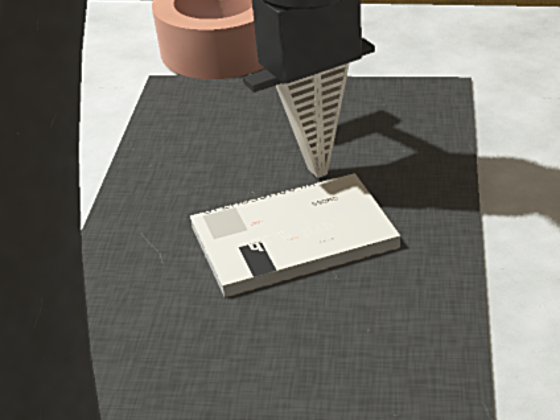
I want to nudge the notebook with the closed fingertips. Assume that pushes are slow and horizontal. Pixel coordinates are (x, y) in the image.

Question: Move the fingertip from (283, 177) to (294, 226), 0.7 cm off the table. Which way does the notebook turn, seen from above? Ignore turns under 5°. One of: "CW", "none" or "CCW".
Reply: none
